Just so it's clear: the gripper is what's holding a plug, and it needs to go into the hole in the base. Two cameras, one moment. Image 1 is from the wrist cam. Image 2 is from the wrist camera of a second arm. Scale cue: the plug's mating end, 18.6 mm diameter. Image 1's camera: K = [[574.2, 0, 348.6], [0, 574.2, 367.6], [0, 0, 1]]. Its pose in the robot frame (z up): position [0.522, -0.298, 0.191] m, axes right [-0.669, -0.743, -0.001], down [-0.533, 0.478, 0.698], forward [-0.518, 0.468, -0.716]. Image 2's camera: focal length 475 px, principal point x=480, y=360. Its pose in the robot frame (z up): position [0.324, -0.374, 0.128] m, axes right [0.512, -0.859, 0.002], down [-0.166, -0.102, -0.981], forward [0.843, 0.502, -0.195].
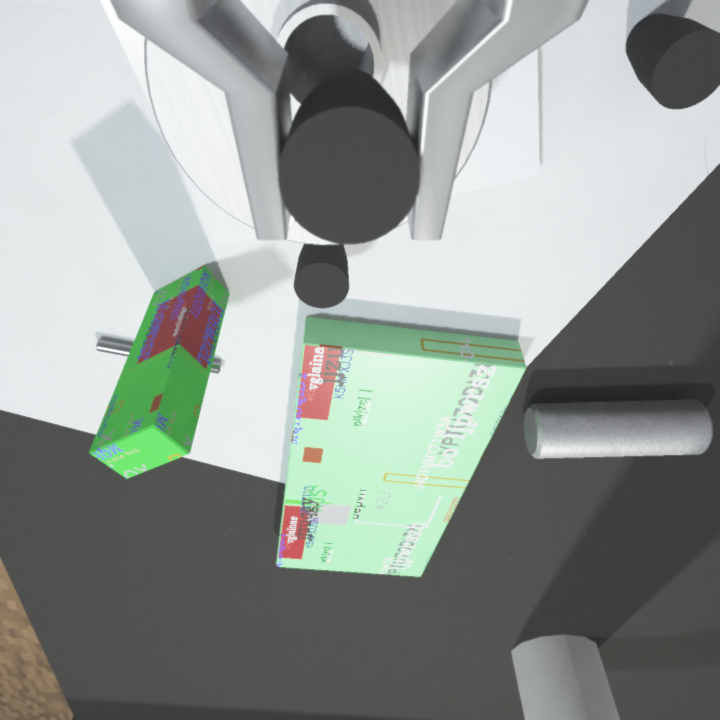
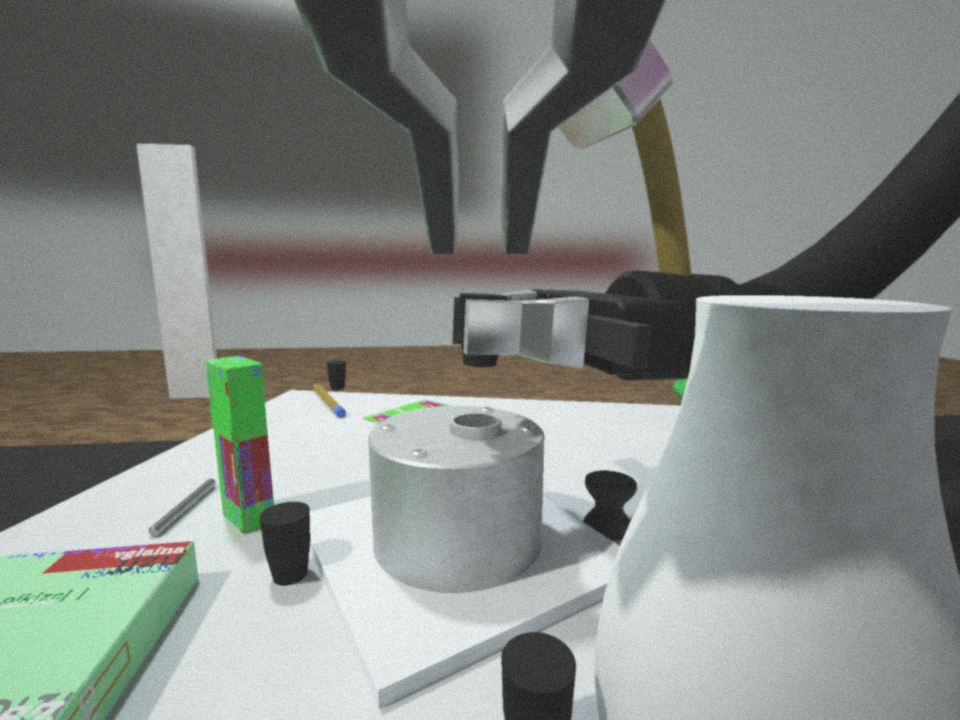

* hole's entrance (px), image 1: x=327, y=67
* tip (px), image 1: x=349, y=111
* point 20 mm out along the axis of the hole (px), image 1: x=324, y=102
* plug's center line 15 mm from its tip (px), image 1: x=349, y=143
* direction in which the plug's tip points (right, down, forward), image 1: [0.00, -0.66, 0.75]
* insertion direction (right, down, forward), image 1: [0.00, -0.70, 0.72]
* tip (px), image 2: x=479, y=364
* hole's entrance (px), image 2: x=475, y=420
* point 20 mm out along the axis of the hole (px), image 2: x=475, y=376
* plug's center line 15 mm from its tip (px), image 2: x=481, y=329
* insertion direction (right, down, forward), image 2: [0.00, 0.98, 0.20]
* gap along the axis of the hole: 26.4 mm
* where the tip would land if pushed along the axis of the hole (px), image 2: x=479, y=423
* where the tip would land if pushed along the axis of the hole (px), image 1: x=349, y=64

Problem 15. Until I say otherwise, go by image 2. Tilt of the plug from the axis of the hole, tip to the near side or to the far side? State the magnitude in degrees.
1° to the near side

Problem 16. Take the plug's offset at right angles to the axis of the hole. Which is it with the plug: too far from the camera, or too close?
Too close to the camera, 4.1 mm.

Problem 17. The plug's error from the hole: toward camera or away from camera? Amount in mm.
Toward camera, 4.1 mm.

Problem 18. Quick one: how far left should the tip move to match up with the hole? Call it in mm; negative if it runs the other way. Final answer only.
+1.9

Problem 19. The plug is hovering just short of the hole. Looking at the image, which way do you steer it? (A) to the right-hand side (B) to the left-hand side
B
